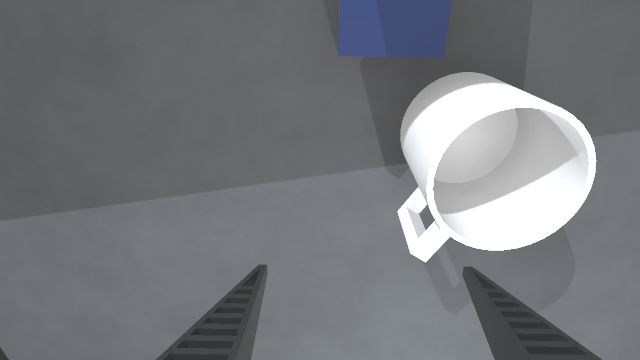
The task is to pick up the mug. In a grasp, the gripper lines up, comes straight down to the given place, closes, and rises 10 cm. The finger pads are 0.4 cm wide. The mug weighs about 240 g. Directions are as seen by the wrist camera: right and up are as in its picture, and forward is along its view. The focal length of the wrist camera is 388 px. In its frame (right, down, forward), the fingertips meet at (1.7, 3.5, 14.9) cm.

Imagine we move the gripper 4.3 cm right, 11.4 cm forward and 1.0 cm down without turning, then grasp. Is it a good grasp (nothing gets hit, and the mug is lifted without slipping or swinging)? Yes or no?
No

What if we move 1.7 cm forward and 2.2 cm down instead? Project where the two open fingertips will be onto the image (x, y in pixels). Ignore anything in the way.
(272, 310) and (448, 313)

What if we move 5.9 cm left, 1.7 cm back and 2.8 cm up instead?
(89, 199) and (306, 200)

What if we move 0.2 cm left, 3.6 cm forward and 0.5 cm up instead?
(274, 240) and (431, 241)

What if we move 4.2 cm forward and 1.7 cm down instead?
(279, 282) and (431, 284)
